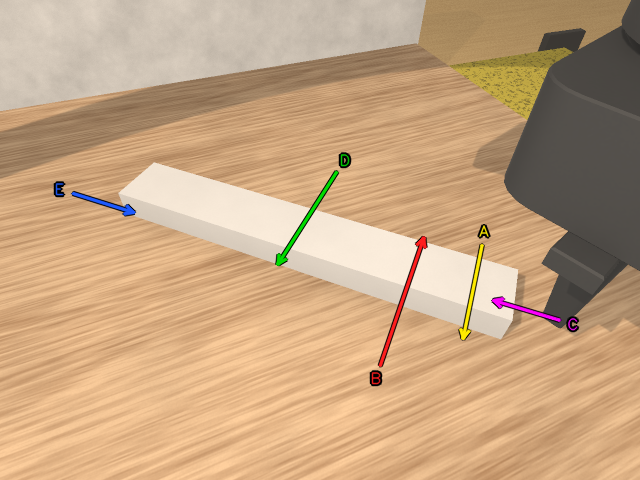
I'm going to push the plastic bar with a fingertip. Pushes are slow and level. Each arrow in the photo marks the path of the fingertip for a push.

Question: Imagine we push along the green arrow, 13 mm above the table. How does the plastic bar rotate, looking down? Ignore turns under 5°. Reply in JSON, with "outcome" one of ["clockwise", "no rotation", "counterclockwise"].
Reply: {"outcome": "counterclockwise"}
